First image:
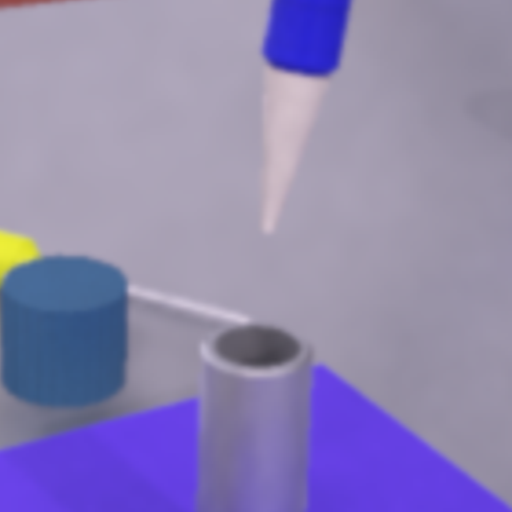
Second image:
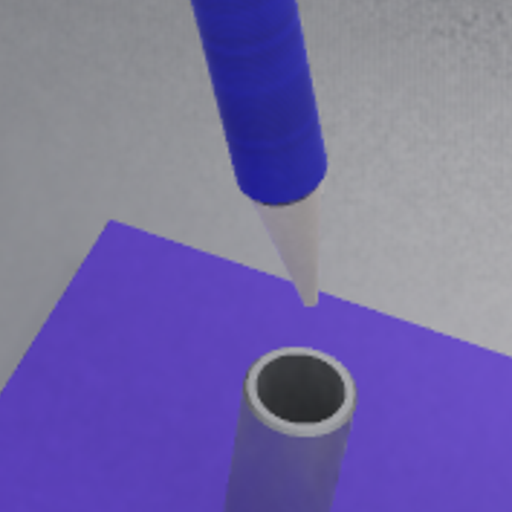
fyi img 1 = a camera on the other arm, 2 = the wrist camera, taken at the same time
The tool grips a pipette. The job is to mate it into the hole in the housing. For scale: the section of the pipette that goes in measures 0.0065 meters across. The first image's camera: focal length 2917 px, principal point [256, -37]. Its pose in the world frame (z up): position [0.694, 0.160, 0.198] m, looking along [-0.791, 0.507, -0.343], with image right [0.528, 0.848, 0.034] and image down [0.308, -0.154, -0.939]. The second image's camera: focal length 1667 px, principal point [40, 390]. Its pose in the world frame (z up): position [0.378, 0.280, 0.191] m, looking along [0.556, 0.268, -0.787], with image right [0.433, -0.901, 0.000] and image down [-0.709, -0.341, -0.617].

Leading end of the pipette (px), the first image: [267, 230]
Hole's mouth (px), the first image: [257, 346]
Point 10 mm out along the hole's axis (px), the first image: [260, 254]
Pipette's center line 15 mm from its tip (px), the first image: [296, 80]
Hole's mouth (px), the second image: [300, 388]
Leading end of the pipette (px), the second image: [310, 301]
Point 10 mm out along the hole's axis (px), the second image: [313, 321]
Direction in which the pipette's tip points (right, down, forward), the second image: [0.27, 0.60, 0.75]
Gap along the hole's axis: 12.4 mm
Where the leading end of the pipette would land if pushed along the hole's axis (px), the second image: [294, 385]
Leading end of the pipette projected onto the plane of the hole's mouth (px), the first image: [263, 345]
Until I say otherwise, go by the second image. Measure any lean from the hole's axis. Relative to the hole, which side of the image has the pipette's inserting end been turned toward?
Right
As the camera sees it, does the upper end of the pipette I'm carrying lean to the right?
No
